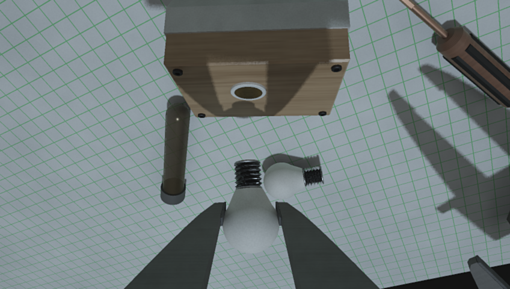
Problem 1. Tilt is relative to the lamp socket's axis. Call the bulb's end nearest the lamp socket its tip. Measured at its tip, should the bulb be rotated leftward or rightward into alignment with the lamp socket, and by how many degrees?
Rightward, 4°
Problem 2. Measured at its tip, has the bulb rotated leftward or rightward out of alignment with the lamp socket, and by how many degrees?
Leftward, 4°
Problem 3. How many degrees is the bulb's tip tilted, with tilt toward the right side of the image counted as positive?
-4°
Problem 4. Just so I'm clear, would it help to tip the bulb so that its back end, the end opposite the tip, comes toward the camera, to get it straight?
Yes
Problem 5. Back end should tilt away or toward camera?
toward
